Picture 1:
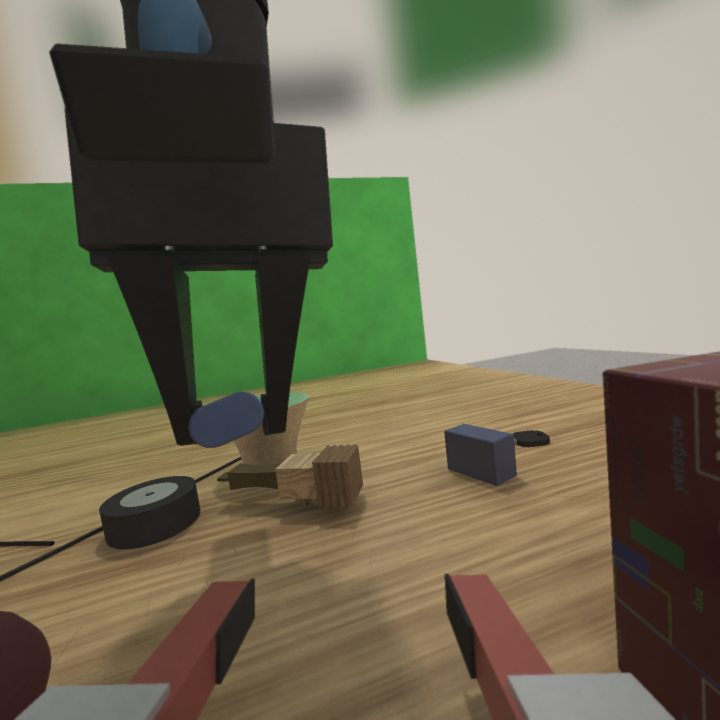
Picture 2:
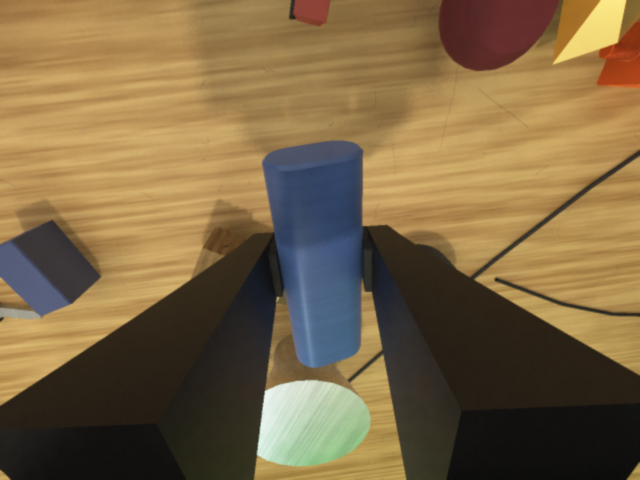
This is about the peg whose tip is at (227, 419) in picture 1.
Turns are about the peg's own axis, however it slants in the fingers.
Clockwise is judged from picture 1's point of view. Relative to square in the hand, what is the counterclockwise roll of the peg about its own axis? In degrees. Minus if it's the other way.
+17
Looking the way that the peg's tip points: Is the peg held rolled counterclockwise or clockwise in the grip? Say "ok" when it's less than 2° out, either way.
Clockwise
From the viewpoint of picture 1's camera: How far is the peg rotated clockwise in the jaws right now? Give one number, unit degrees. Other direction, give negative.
-17
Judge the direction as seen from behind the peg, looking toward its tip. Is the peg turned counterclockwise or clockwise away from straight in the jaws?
Clockwise
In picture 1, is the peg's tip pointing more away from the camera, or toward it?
Toward
